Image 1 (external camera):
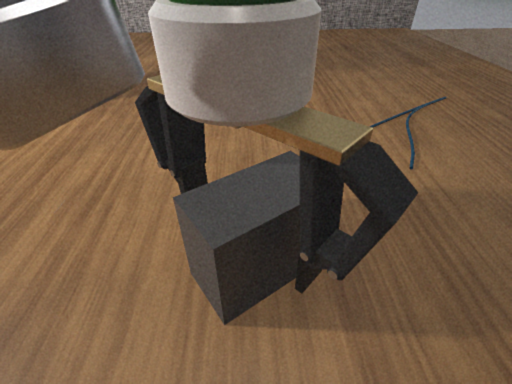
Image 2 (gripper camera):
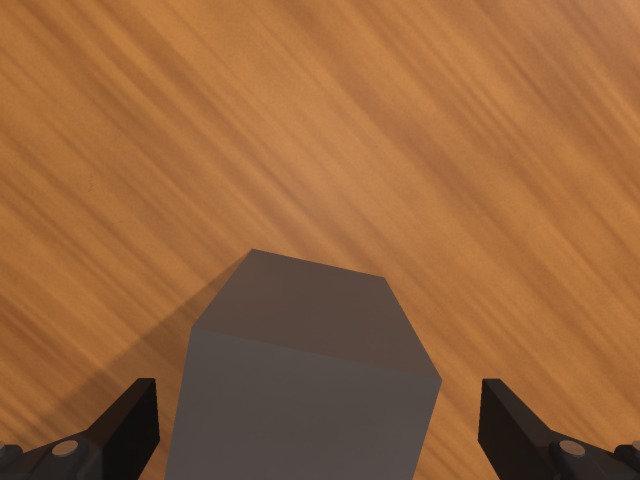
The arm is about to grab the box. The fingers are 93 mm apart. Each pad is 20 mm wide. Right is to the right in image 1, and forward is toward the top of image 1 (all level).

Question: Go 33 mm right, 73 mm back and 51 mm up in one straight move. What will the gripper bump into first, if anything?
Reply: The box
